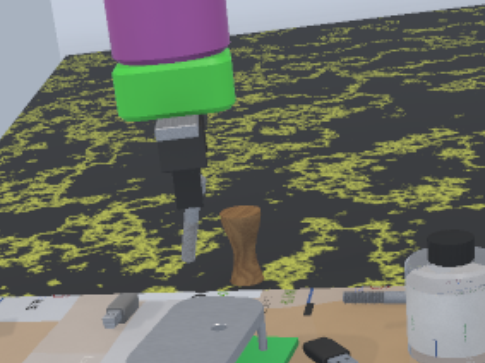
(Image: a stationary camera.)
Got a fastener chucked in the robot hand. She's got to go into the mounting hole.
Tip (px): (188, 259)
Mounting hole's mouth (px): (219, 327)
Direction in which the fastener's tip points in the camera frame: [-0.09, 0.84, 0.54]
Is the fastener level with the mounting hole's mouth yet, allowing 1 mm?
No
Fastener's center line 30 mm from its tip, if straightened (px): (181, 207)
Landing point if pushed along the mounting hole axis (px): (193, 300)
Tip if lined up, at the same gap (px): (213, 282)
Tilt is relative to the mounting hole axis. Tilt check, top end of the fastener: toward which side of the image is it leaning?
Right
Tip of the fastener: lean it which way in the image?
Right
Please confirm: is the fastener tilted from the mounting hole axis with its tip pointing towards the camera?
No
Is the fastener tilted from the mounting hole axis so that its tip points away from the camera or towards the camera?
Away
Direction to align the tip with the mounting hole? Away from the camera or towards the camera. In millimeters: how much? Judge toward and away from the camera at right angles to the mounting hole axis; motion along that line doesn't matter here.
Hard to tell from this view: somewhere between 43 mm towards and 33 mm towards. A closer look or another angle would help.
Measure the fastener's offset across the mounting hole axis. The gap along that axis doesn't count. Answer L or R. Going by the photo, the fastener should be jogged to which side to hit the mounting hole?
R
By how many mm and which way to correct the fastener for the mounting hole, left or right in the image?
12 mm right
